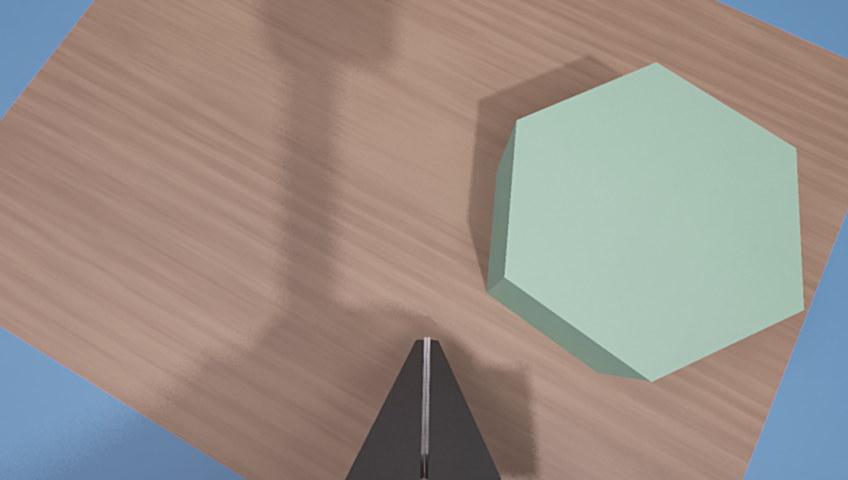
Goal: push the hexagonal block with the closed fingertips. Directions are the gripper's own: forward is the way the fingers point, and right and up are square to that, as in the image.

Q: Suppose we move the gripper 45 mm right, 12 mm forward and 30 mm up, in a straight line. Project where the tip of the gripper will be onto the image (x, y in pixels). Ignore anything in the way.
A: (594, 240)

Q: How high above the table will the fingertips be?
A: 20 mm

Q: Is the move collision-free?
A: No
